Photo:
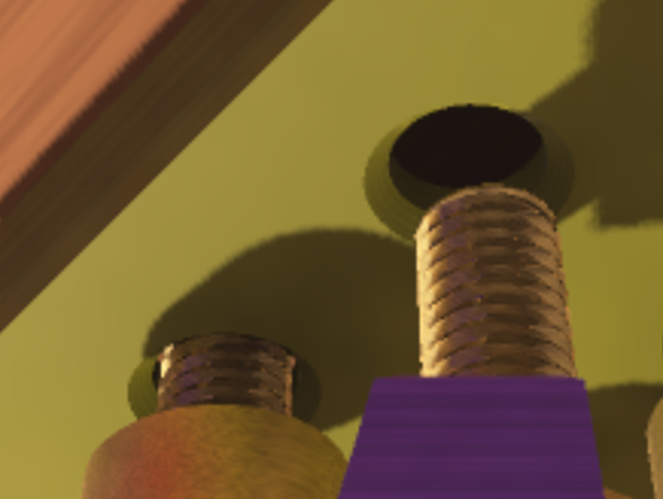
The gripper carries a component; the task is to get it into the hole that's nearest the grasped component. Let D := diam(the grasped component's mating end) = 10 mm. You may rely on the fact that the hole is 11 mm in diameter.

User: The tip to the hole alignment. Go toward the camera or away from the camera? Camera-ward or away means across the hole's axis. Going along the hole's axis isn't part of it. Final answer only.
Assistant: toward

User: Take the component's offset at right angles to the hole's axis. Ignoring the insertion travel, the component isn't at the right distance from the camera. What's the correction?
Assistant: Bring it closer to the camera.

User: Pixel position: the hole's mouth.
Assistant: [469, 180]

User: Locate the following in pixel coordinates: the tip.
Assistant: [487, 230]

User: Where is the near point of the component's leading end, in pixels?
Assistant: [483, 181]

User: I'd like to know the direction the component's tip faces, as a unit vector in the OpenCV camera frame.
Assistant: [-0.10, -0.66, 0.74]

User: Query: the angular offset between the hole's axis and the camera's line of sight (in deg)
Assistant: 45

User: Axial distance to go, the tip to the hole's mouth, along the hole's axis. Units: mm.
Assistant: 2.0 mm

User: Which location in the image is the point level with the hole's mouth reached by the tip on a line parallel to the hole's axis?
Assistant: [485, 209]
